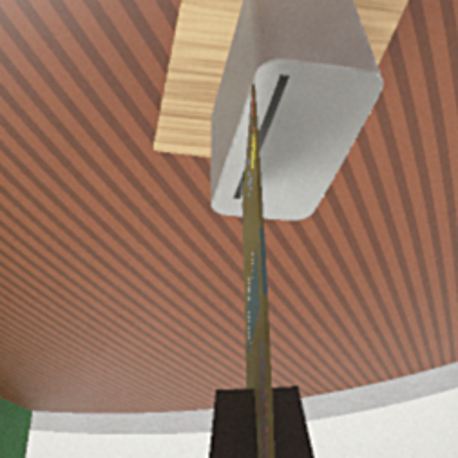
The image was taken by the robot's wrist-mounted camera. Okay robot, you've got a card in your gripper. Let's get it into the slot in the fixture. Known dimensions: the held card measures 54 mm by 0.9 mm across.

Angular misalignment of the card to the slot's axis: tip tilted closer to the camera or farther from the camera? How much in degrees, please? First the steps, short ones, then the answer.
Tip at (247, 151)
50 mm back along its center line: (254, 326)
If it were straight, that would be at (257, 322)
The difference has a component of 4.0 px farther from the camera
At about 1.58 px/mm, that's 4.0 / 1.58 = 2.5 mm
Its tail end leans asin(2.5 / 50) = 3° that way, so its tip points closer to the camera
So: closer, 3 deg

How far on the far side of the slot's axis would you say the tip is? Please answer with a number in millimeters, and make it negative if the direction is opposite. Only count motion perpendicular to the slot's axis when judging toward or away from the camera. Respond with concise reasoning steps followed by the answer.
Tip at (247, 151), slot at (258, 144)
Gap along the axis ≈ 7.3 mm
Pushed straight in, it lands at (246, 132)
Its miss has a component of 13.7 px closer to the camera
Scale that way ≈ 2.28 px/mm
Offset = 13.7 / 2.28 = 6.0 mm
So: -6.0

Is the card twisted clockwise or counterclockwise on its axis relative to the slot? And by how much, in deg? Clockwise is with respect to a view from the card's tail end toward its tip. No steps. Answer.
counterclockwise, 11 deg
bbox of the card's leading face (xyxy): [242, 87, 254, 200]
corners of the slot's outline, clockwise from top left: (280, 74), (289, 75), (240, 199), (232, 198)
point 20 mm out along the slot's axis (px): (262, 201)
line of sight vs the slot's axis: 50 deg
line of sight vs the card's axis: 53 deg
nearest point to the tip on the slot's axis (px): (259, 164)
